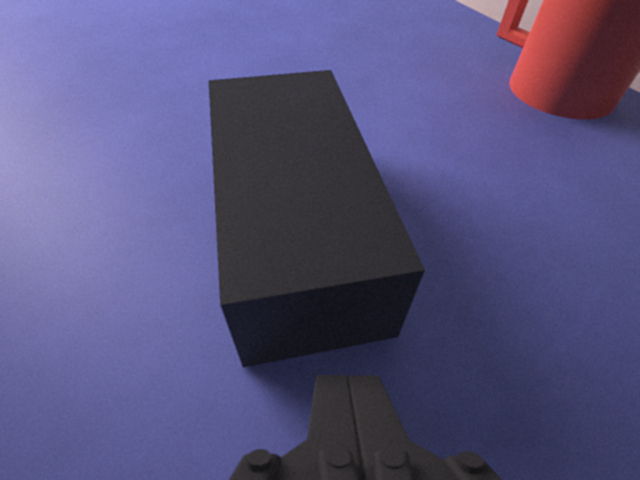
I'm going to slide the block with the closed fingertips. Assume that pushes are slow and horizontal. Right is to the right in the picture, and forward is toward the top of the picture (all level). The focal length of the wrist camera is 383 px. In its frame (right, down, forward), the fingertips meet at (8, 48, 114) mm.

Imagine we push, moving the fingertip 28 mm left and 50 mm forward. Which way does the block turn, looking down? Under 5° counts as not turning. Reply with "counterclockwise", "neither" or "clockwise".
clockwise

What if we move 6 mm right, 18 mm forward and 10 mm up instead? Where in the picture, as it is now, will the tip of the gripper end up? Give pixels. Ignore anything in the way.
(365, 331)

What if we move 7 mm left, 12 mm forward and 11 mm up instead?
(325, 348)

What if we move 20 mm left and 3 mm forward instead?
(279, 390)

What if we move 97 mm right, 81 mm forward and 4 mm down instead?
(557, 215)
